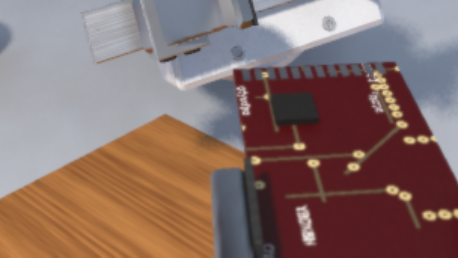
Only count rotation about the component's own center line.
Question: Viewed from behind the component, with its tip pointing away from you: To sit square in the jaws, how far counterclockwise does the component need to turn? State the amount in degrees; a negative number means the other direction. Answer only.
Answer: 3
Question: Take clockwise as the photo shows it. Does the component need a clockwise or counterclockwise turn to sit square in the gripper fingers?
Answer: Counterclockwise
